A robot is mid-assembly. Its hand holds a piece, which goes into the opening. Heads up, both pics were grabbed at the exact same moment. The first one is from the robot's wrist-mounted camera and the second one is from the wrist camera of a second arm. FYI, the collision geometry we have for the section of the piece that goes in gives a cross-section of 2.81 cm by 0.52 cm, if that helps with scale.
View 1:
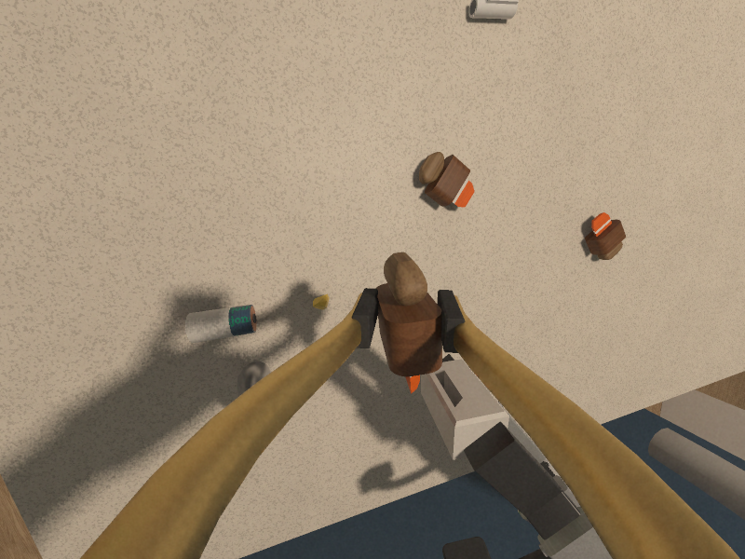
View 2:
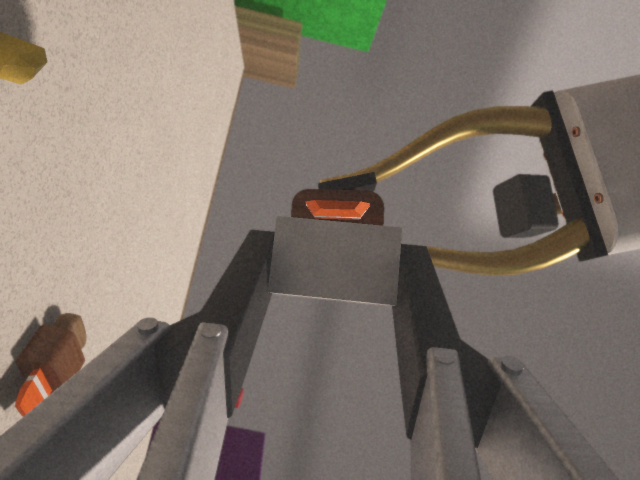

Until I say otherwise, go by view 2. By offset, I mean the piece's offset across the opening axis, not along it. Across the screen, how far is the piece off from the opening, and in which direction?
3 mm to the right

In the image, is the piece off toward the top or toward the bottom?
Top

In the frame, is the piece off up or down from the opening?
up

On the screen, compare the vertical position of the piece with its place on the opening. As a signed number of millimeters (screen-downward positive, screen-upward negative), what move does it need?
+20 mm

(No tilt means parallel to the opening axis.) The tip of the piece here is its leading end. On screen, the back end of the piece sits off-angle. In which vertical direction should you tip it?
Down

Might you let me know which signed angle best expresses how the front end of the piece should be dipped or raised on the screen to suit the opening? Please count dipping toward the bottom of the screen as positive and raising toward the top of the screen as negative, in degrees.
-2.3°

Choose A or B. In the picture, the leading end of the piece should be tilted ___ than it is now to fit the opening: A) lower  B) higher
B
